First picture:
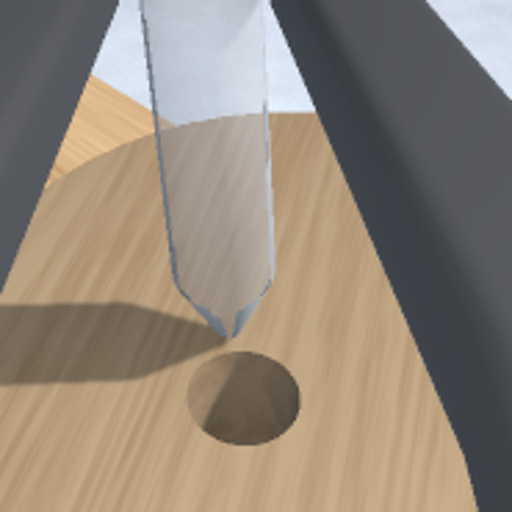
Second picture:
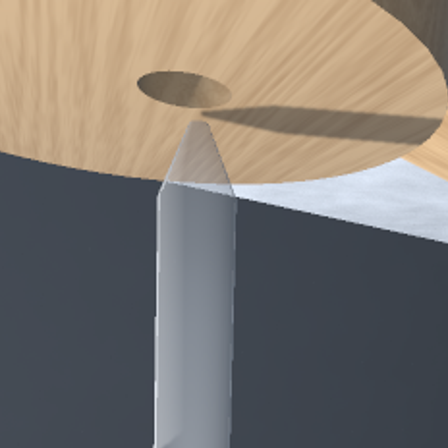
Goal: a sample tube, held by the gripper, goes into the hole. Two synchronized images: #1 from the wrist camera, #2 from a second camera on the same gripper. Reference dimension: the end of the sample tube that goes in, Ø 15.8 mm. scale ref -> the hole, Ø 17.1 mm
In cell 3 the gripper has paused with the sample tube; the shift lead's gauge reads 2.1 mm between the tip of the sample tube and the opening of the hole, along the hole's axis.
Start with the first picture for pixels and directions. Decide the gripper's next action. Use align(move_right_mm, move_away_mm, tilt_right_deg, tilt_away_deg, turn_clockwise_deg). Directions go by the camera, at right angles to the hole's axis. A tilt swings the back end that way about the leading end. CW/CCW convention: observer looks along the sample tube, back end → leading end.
align(2.4, -11.2, 3, 7, 0)
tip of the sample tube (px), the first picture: (228, 328)
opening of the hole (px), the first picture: (243, 396)
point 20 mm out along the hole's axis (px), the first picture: (244, 295)
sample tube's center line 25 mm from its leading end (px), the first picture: (219, 216)
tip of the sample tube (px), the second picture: (198, 124)
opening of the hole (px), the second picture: (184, 90)
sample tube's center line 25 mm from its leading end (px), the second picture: (196, 253)
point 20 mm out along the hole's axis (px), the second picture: (177, 207)
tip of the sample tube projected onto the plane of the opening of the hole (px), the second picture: (199, 113)
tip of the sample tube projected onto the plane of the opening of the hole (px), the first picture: (228, 337)
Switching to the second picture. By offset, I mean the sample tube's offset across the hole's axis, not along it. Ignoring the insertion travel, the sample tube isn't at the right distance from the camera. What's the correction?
Bring it closer to the camera.
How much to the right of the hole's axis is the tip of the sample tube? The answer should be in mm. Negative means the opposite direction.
+3.1
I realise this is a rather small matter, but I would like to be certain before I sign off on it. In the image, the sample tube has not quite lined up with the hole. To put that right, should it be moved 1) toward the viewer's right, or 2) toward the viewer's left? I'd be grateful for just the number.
2
